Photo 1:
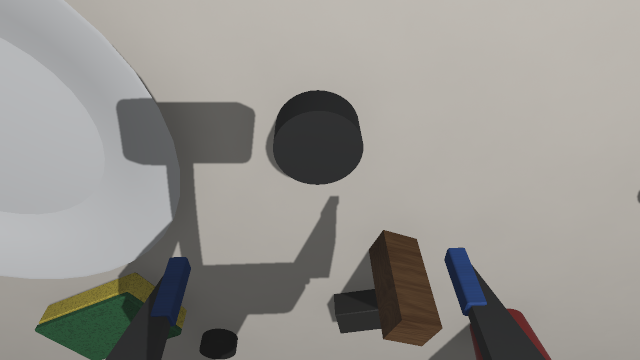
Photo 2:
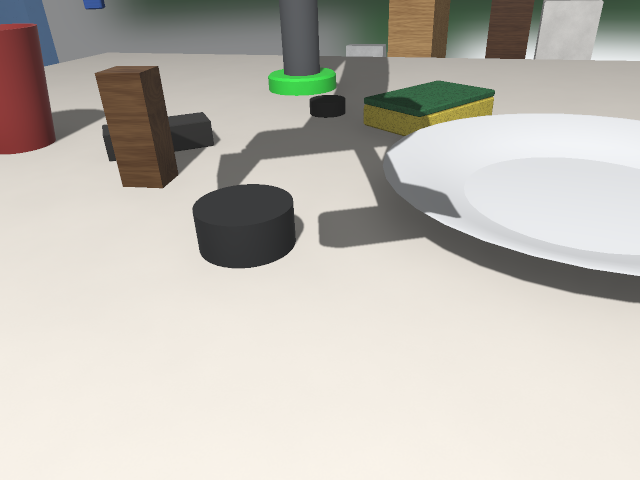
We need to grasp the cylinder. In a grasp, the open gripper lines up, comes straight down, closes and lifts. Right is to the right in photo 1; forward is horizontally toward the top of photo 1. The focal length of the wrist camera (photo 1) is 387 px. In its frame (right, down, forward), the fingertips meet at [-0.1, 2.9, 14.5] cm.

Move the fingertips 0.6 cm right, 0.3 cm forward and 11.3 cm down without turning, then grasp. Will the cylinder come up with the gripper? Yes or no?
No

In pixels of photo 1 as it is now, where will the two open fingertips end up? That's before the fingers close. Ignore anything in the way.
[241, 104] and [403, 100]

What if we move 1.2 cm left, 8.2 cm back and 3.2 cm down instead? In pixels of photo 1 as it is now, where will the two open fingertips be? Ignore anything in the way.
[211, 308] and [378, 302]

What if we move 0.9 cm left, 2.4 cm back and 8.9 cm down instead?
[217, 166] and [379, 161]
